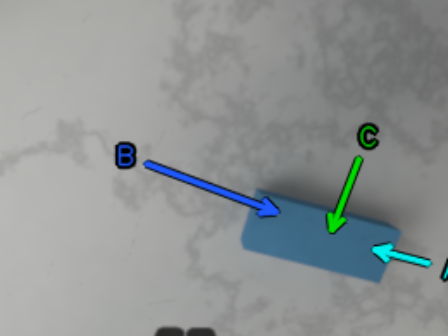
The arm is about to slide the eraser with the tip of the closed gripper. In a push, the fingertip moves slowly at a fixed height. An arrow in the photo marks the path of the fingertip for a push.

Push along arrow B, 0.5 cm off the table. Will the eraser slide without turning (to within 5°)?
Yes.
